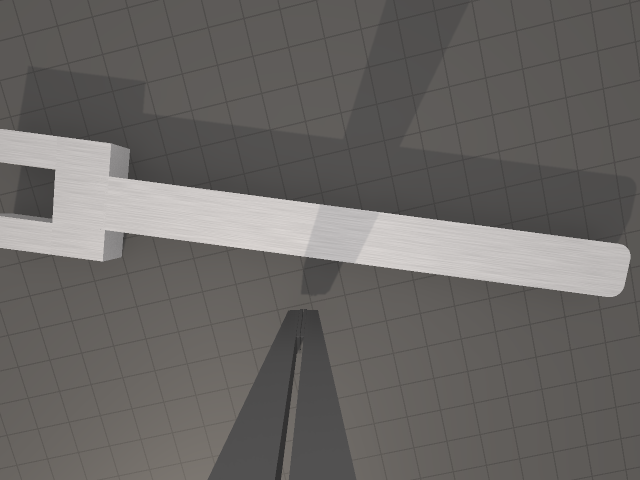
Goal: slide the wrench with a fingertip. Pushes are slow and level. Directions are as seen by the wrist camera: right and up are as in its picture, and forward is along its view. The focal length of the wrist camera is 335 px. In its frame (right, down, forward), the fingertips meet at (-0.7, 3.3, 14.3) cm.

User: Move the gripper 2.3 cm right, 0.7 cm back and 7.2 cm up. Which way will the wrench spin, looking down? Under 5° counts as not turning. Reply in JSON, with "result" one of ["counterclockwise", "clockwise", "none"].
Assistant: {"result": "counterclockwise"}

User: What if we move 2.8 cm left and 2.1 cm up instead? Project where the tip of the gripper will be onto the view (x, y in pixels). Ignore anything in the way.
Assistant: (237, 266)
